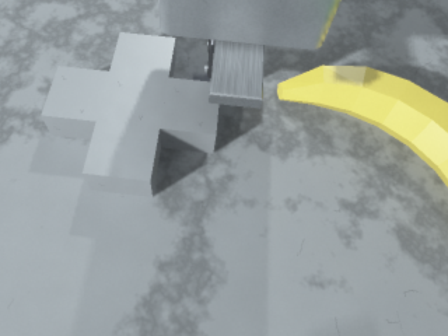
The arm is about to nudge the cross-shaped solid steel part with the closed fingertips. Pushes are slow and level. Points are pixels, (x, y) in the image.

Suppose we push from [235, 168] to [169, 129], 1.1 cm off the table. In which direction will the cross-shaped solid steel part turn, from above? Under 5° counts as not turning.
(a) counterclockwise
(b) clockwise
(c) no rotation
a
